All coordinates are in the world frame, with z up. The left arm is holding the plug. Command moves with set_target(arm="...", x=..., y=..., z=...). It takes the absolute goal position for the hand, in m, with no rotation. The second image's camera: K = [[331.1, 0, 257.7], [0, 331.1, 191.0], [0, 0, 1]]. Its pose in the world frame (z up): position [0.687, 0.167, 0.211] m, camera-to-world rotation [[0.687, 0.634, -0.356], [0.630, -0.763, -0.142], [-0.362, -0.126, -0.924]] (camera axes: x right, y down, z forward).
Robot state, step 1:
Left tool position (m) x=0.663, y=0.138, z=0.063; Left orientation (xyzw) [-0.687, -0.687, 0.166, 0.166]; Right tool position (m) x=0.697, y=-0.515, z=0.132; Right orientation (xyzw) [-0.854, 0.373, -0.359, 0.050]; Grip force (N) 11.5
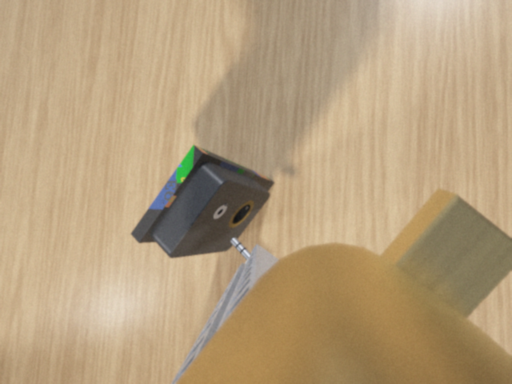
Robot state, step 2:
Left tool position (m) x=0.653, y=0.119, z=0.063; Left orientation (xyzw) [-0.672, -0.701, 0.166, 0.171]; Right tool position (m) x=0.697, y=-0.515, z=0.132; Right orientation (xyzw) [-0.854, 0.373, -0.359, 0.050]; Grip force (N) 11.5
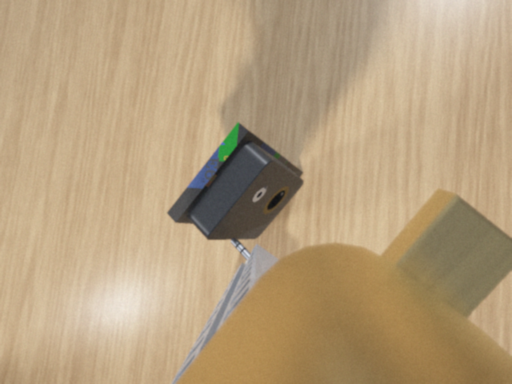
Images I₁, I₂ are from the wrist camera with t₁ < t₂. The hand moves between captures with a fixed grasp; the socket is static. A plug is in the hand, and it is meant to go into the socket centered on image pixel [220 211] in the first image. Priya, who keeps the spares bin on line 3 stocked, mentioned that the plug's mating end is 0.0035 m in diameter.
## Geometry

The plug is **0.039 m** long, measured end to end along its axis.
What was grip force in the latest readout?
11.5 N
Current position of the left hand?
x=0.653, y=0.119, z=0.063
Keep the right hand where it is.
set_target(arm="right", x=0.697, y=-0.515, z=0.132)
